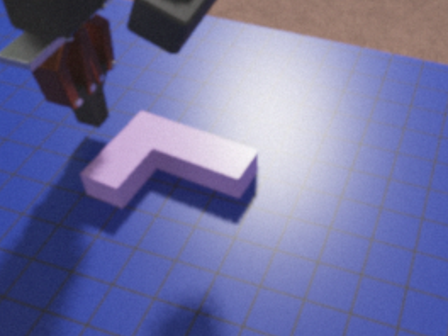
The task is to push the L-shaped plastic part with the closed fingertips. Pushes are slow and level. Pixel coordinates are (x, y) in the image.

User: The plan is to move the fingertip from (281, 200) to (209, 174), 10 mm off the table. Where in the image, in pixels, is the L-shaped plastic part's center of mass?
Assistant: (168, 158)

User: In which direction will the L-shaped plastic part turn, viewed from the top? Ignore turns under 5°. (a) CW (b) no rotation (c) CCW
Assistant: b
